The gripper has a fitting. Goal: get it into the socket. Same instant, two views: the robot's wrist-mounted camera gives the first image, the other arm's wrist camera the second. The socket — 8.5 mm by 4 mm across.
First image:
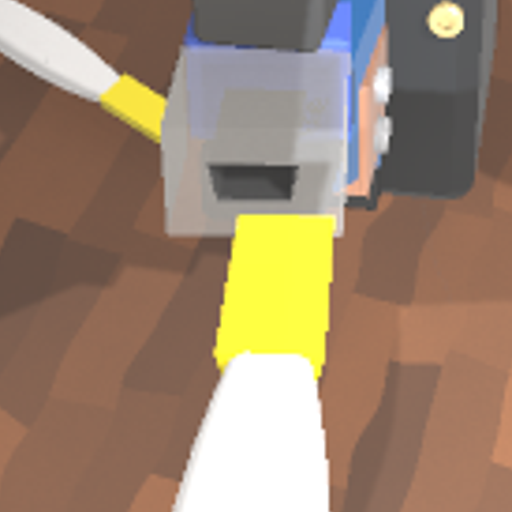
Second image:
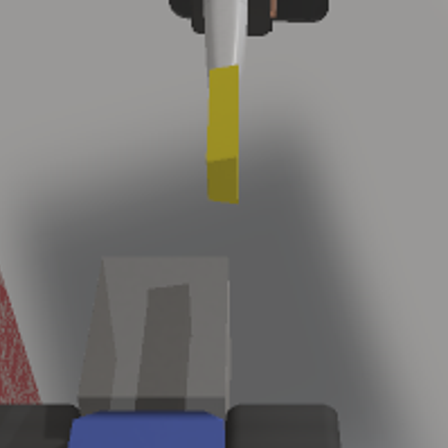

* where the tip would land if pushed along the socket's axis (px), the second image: [219, 283]
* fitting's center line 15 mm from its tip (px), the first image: [271, 361]
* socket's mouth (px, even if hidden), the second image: [169, 310]

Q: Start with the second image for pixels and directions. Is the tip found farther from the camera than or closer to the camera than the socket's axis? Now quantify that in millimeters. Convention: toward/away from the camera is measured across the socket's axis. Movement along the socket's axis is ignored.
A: 4.8 mm closer

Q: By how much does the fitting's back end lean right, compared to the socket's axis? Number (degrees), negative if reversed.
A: -1

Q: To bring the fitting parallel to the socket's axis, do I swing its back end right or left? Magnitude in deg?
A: 1 deg right

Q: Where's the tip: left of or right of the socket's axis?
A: right

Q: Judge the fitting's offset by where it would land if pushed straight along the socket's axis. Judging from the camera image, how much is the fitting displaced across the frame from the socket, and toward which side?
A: 4.9 mm toward the right
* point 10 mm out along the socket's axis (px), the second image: [176, 233]
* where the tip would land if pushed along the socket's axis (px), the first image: [298, 138]
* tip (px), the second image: [222, 181]

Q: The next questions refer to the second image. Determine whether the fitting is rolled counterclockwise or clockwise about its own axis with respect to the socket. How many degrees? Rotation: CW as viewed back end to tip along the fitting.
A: 0 deg
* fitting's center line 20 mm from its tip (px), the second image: [224, 70]
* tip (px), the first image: [287, 231]
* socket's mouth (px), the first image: [253, 183]
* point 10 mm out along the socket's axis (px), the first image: [242, 251]

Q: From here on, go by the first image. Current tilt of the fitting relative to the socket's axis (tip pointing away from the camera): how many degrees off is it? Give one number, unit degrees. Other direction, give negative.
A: -1

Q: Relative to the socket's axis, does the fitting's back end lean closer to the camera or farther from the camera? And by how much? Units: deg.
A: 1 deg farther

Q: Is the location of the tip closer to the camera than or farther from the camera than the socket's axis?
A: closer

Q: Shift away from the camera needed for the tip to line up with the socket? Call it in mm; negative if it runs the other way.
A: 5.8

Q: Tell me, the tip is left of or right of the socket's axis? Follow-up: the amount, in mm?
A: 3.6 mm right
